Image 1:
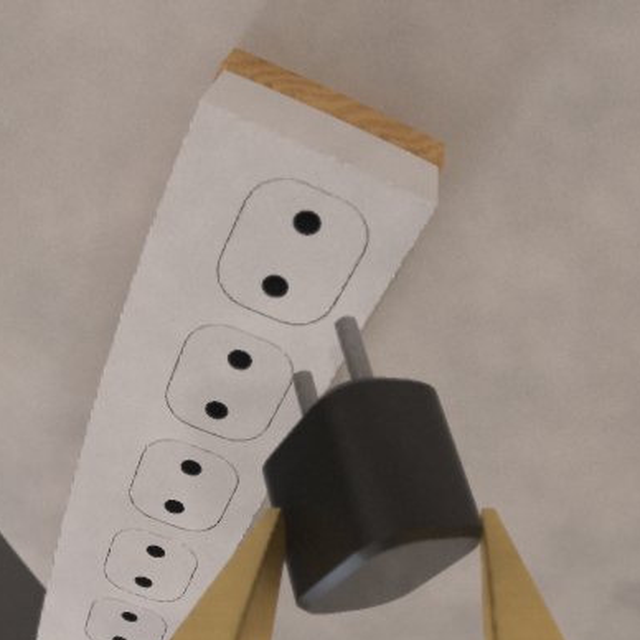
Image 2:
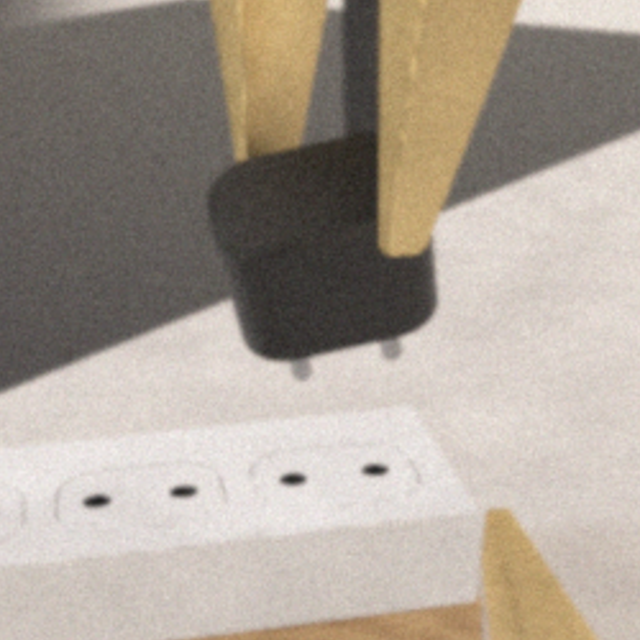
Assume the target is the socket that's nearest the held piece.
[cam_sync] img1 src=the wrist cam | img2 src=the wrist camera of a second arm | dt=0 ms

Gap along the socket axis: 31.2 mm
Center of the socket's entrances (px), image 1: (290, 255)
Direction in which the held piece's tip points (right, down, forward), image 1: [-0.30, -0.90, 0.33]
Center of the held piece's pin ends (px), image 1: (322, 348)
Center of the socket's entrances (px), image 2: (334, 474)
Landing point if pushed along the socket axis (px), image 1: (337, 270)
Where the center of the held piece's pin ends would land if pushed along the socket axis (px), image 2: (350, 497)
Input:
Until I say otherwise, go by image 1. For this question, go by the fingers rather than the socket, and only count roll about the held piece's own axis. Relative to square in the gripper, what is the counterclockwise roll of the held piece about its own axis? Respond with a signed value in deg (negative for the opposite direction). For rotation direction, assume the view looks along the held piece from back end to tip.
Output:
-35.7
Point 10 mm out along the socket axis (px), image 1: (283, 277)
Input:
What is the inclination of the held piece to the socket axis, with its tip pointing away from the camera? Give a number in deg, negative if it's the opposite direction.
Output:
-17.9
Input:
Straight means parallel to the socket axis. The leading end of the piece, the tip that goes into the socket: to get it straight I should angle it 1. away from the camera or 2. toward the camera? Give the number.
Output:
1
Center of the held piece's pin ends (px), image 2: (347, 364)
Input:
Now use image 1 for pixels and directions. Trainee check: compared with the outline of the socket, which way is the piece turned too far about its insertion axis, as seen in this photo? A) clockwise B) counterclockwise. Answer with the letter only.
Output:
A
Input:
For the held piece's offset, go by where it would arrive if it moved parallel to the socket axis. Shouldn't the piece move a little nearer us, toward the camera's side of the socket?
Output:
Yes
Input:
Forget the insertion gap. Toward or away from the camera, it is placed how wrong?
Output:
Too far away from the camera
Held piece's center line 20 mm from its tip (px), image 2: (335, 300)
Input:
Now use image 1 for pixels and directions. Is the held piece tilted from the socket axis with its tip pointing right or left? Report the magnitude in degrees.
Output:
23.5 degrees left
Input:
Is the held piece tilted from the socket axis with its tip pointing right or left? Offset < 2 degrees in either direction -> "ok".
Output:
Left
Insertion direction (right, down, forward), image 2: [0.03, 0.89, 0.46]
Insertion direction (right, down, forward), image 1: [0.00, -0.72, 0.69]
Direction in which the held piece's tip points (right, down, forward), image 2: [0.13, 0.55, 0.83]
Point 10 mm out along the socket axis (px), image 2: (333, 434)
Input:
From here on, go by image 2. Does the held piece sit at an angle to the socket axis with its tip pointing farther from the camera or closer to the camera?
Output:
Farther
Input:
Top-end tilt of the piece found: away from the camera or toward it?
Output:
The top end is tilted 28.7° toward the camera.
